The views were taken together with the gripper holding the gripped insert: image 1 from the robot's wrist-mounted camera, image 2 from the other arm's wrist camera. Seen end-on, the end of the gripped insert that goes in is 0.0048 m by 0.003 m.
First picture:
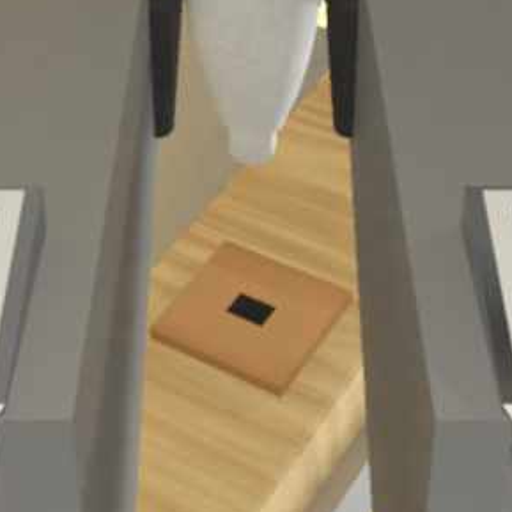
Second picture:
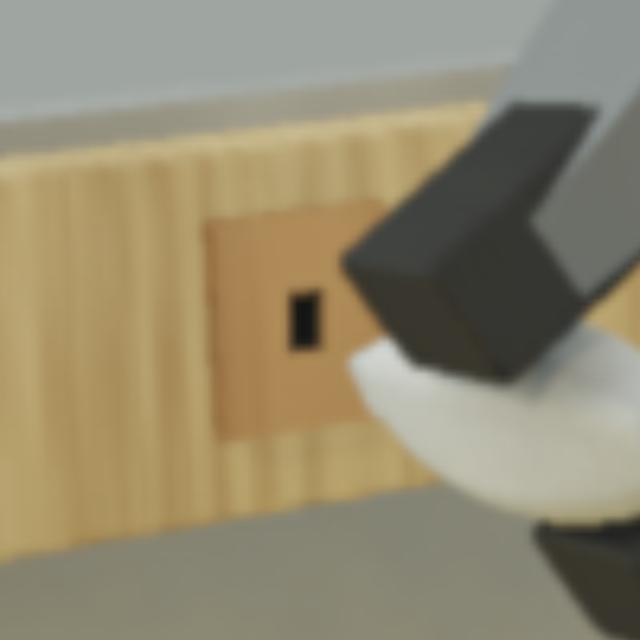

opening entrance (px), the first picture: (250, 309)
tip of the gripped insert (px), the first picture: (253, 158)
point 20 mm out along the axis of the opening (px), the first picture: (235, 181)
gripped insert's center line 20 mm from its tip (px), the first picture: (253, 11)
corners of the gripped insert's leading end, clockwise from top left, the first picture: (241, 150), (268, 154), (265, 165), (237, 162)
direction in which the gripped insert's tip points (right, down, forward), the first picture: [0.00, 0.84, 0.54]
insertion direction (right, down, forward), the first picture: [0.09, 0.83, 0.56]
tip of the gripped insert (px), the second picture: (368, 376)
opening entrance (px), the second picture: (305, 321)
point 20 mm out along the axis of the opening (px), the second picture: (434, 355)
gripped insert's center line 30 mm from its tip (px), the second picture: (562, 418)
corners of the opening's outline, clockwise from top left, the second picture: (286, 292), (321, 287), (325, 349), (289, 354)
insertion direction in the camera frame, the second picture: [-0.51, -0.06, 0.86]
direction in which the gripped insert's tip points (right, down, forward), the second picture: [-0.44, -0.01, 0.90]
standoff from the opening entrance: 18.8 mm
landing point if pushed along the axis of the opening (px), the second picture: (249, 343)
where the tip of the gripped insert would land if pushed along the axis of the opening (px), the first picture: (266, 276)

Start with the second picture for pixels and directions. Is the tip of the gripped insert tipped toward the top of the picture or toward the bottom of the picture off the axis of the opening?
down

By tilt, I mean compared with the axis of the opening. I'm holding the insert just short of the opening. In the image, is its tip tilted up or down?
Down

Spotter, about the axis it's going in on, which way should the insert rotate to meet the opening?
Clockwise

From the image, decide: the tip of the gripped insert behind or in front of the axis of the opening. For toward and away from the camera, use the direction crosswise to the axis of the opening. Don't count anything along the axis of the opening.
in front

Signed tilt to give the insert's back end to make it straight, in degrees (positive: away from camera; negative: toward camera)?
+5°

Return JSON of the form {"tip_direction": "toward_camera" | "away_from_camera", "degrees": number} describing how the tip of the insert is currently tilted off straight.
{"tip_direction": "away_from_camera", "degrees": 5}

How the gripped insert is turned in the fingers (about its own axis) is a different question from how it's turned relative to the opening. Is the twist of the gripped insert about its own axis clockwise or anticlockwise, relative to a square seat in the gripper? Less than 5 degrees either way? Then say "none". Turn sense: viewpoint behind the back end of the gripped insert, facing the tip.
clockwise

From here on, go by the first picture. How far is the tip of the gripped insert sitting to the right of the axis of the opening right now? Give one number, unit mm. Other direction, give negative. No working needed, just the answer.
2.3

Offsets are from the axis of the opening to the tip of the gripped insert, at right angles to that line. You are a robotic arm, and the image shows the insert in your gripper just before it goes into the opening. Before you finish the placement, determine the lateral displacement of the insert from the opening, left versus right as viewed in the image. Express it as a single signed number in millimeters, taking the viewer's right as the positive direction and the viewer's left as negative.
+2.3 mm
